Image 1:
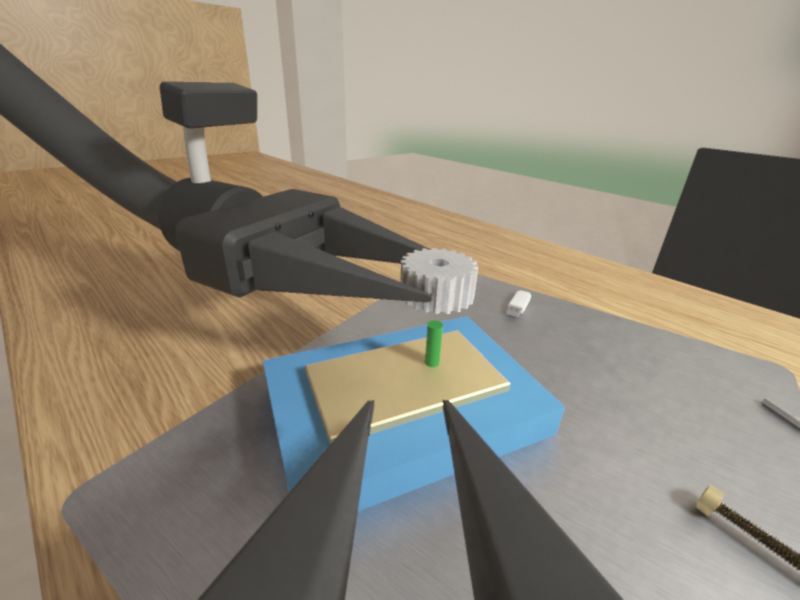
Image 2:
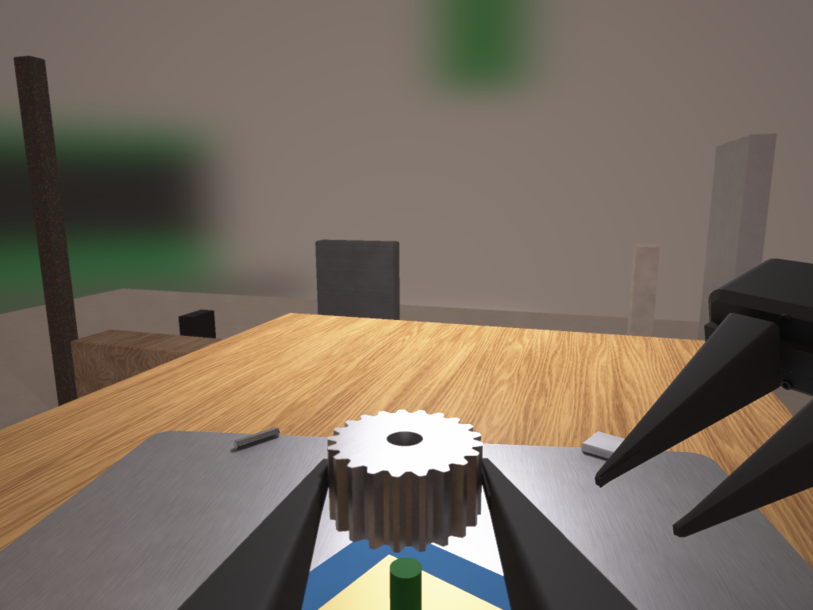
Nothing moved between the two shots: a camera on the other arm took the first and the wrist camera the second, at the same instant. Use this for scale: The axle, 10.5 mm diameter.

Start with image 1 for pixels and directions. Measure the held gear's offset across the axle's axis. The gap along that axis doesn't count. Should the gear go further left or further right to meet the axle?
right
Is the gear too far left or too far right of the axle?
left
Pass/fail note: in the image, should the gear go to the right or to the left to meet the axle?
To the right
